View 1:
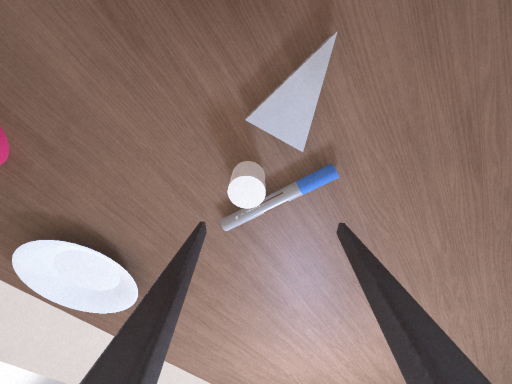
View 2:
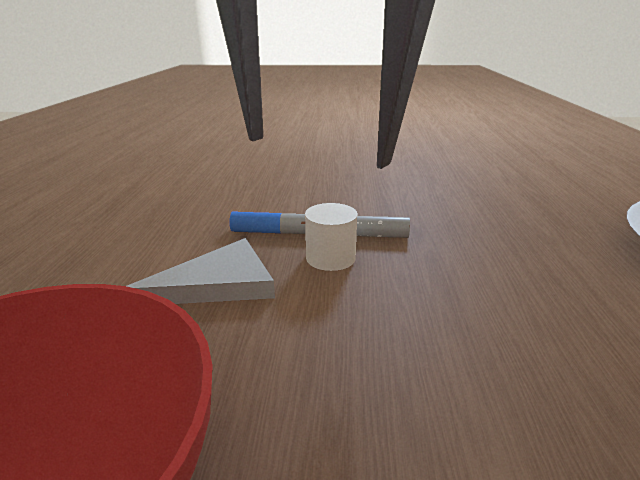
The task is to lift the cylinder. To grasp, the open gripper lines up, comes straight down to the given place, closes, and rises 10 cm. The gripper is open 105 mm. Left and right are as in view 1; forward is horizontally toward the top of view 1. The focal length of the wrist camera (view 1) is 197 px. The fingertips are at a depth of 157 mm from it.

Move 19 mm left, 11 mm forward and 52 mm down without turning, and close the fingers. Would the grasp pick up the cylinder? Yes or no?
Yes

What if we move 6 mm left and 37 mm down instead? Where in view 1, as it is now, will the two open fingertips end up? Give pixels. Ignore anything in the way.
(208, 201) and (318, 202)

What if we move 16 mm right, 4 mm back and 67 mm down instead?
(234, 189) and (330, 190)

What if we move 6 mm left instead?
(198, 226) and (329, 227)

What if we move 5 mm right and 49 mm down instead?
(222, 194) and (326, 195)
